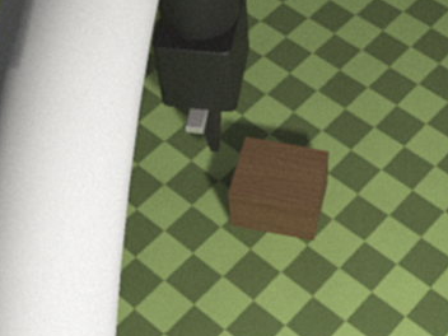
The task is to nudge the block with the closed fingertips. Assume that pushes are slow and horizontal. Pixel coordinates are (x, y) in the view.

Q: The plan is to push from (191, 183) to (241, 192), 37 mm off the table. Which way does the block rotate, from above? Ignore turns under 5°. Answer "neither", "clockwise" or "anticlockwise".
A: anticlockwise
